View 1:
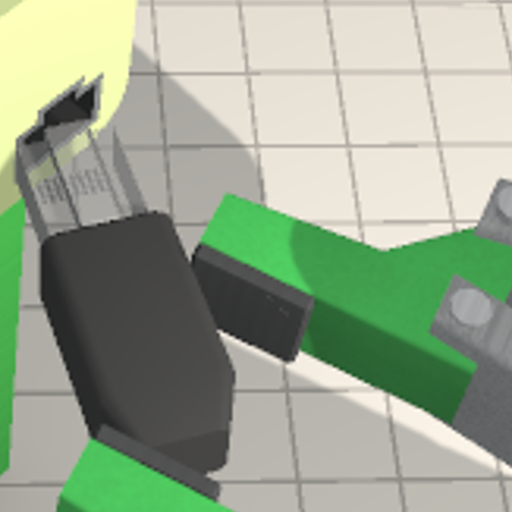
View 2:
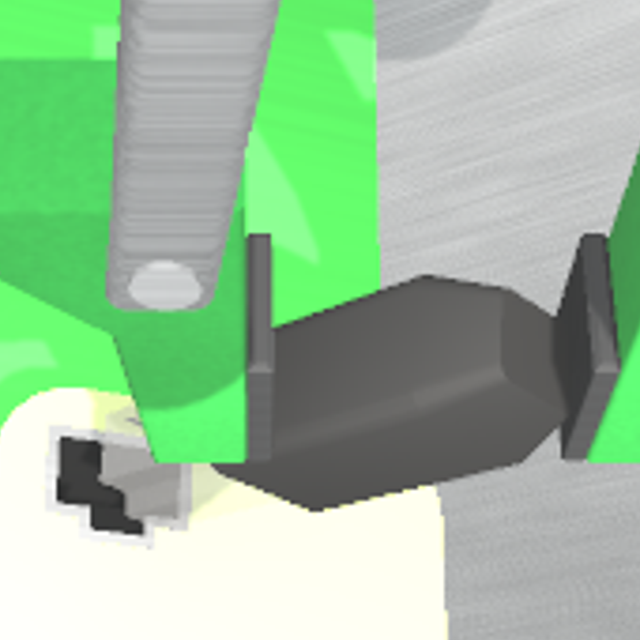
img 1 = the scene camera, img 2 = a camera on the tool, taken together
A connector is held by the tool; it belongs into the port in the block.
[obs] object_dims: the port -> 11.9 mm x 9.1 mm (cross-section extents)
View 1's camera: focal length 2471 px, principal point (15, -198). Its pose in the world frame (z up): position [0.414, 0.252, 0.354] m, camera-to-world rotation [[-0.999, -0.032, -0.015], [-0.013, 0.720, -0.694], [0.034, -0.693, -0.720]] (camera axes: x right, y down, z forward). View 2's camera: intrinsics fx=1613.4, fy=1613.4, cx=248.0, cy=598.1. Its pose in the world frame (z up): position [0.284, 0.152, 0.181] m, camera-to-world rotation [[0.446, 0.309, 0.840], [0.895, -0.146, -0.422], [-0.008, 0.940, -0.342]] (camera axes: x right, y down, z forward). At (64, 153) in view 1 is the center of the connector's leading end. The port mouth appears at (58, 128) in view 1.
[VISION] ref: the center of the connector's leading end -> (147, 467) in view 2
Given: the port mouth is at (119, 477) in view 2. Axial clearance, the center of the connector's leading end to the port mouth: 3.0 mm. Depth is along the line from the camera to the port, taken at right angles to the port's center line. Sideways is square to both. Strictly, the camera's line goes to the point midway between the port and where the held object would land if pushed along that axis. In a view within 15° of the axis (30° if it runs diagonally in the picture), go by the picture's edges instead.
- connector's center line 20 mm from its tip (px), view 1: (116, 287)
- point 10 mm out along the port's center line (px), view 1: (119, 180)
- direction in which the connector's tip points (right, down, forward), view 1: [-0.27, -0.64, 0.72]
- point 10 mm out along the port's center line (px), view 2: (147, 434)
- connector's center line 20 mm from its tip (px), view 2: (309, 419)
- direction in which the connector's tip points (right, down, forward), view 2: [-0.73, 0.15, 0.67]
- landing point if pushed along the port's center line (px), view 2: (139, 479)
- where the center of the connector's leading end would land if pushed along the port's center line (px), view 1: (46, 138)

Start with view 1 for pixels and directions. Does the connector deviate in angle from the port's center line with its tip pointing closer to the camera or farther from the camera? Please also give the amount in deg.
19 deg farther

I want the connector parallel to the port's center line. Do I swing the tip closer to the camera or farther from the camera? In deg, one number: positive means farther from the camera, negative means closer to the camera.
-19

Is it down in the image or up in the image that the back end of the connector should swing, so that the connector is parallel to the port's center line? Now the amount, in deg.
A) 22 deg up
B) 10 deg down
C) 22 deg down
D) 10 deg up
A

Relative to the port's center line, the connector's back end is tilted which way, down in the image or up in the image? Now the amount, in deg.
22 deg down

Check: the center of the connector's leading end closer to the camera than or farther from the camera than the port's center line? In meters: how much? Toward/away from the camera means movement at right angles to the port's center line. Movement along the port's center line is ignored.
0.0008 m closer
